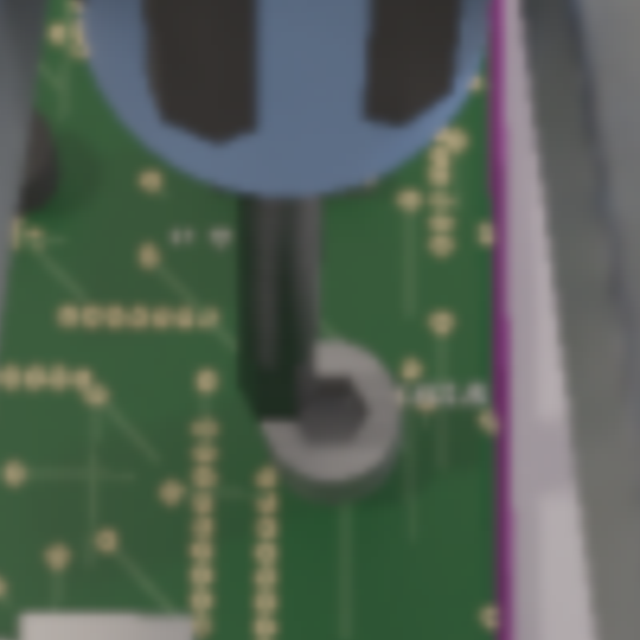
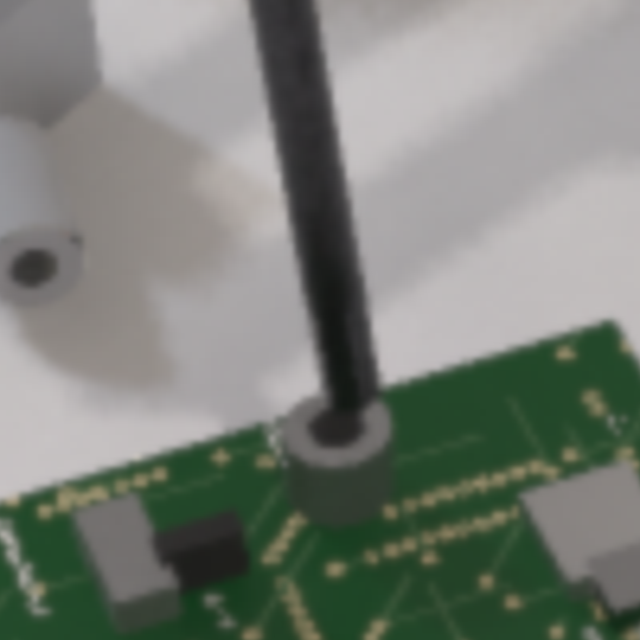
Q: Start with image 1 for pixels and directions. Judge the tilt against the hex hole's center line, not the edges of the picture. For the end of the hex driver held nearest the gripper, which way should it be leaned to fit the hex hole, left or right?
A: left
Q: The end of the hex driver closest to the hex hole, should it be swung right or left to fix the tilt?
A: It should be swung right.
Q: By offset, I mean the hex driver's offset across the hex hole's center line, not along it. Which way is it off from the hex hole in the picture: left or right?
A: Left
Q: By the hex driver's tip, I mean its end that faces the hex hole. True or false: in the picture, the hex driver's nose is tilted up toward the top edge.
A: False
